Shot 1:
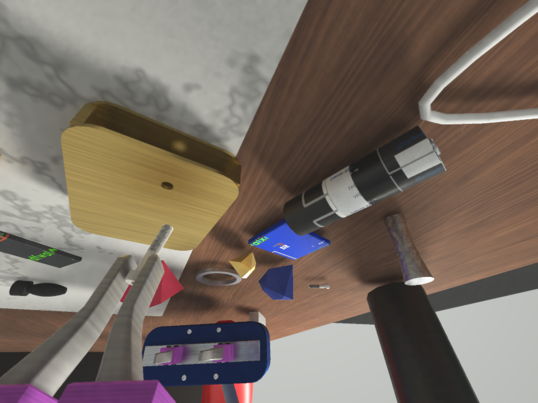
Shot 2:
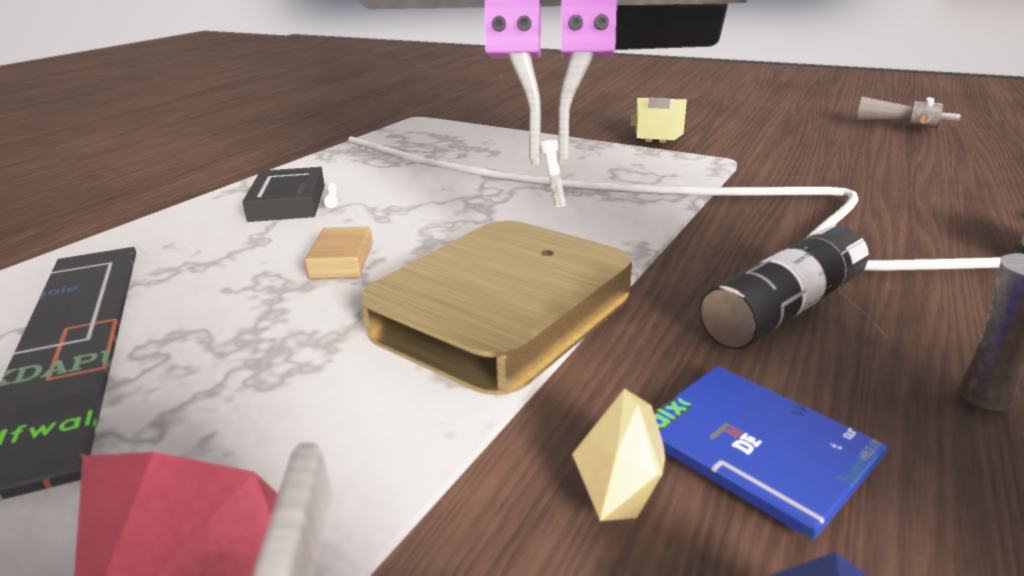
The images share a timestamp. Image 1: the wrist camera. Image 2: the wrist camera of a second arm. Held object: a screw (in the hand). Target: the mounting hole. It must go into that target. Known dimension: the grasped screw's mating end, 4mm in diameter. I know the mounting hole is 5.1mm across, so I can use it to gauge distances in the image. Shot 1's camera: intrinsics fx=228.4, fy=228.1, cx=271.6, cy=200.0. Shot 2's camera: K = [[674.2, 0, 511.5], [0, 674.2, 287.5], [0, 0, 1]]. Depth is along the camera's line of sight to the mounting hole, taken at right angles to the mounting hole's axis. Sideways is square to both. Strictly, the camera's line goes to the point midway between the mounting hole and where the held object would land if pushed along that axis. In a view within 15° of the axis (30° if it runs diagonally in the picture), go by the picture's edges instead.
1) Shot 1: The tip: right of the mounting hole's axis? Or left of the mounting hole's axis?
Right

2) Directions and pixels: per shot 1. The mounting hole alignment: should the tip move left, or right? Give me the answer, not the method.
Left

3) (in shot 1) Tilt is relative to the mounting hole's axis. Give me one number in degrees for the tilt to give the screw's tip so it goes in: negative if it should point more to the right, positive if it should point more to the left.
+13°

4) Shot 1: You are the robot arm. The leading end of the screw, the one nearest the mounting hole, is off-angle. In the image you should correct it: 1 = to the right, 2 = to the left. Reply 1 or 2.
2
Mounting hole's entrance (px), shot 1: (167, 185)
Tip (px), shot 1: (168, 227)
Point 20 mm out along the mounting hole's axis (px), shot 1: (153, 227)
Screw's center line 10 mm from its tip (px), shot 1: (154, 250)
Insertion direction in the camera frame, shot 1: [-0.03, -0.80, 0.60]
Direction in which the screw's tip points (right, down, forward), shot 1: [0.18, -0.72, 0.67]
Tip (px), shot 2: (560, 204)
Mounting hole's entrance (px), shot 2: (547, 253)
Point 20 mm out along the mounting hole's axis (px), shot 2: (547, 201)
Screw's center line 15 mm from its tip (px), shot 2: (551, 162)
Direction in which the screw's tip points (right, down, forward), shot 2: [0.21, 0.91, 0.35]
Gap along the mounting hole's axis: 19.2 mm
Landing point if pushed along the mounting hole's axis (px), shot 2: (559, 255)
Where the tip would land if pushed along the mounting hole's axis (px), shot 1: (179, 187)
